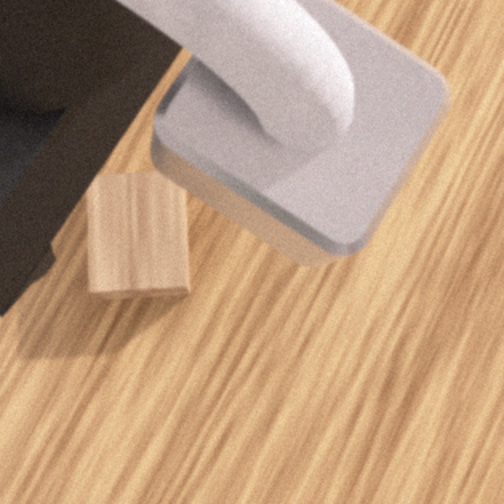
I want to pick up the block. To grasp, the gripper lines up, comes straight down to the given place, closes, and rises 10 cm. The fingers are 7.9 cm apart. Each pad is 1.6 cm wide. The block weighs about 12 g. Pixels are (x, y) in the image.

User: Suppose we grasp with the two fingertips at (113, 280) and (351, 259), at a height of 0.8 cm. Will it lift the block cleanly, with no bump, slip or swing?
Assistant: No.
